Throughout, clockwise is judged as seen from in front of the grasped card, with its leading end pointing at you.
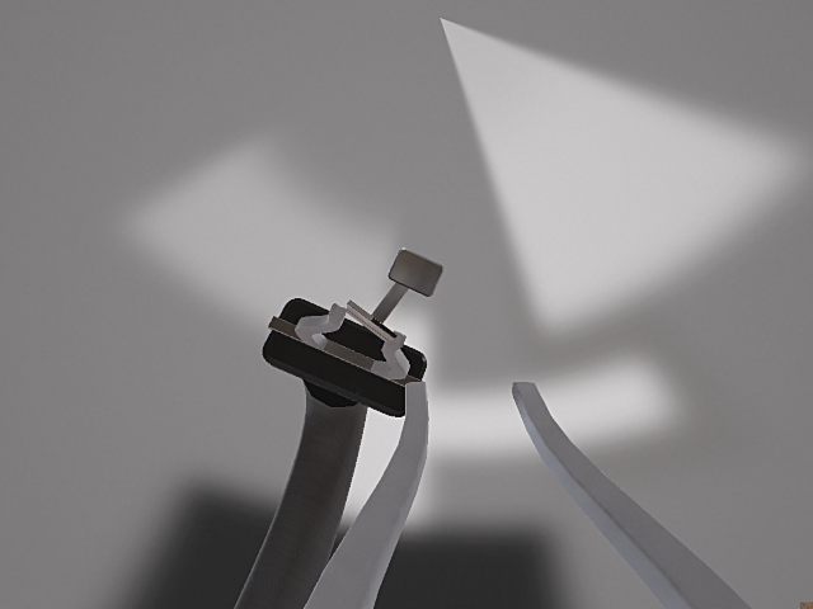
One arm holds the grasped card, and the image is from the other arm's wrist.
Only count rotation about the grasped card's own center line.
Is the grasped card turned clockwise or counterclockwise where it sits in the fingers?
Clockwise

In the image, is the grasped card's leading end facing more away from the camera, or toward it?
Toward
